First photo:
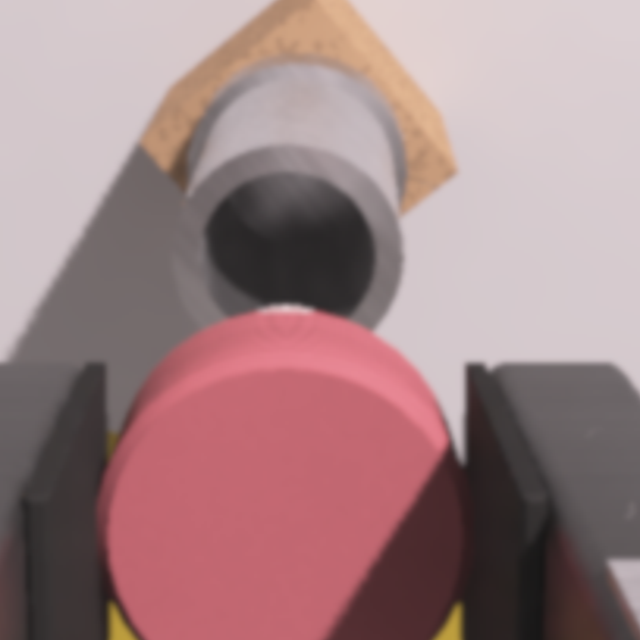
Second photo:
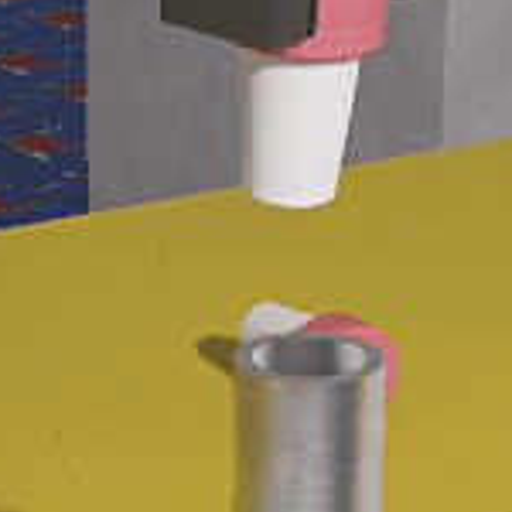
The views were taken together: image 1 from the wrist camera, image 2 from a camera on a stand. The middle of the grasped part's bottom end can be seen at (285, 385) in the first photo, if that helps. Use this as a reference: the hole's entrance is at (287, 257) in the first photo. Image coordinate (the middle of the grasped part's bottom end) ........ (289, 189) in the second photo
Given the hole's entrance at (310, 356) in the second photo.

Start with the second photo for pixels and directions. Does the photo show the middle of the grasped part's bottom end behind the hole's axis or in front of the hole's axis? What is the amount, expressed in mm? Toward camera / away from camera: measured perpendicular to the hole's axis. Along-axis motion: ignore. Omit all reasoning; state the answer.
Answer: 1.8 mm behind

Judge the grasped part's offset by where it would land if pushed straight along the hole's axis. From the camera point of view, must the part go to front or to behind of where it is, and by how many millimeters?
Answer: To front, 1.8 mm

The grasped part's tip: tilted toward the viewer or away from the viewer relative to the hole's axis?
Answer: away
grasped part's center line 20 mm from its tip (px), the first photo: (285, 444)
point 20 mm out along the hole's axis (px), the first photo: (281, 309)
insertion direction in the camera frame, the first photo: [0.03, -0.27, 0.96]
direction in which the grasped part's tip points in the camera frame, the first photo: [0.00, -0.19, 0.98]
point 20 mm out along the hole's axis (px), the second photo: (312, 249)
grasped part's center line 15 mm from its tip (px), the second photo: (295, 107)
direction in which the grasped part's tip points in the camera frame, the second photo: [-0.10, 0.90, 0.43]
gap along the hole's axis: 30.3 mm
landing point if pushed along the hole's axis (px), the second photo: (286, 352)
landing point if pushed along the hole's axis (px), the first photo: (293, 295)
